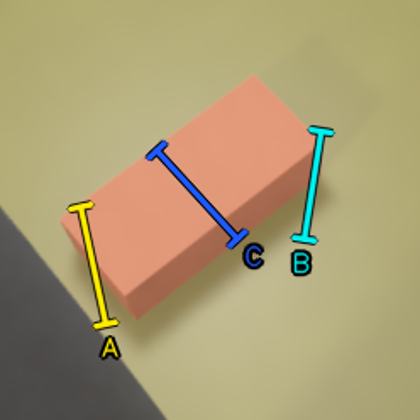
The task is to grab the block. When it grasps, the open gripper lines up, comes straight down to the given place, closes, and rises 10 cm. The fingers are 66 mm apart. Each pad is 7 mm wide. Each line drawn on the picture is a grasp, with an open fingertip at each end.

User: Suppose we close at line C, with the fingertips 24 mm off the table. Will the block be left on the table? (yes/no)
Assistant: no
